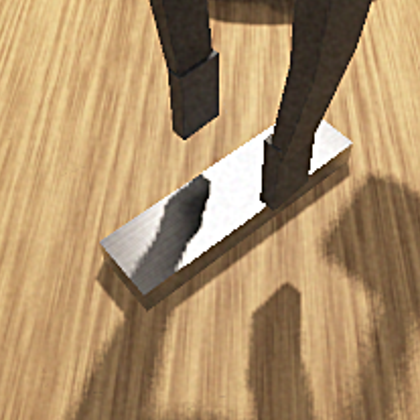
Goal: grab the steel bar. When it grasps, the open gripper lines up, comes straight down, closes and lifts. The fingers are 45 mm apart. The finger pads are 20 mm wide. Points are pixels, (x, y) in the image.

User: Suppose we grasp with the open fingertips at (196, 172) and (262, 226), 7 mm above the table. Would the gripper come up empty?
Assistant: No
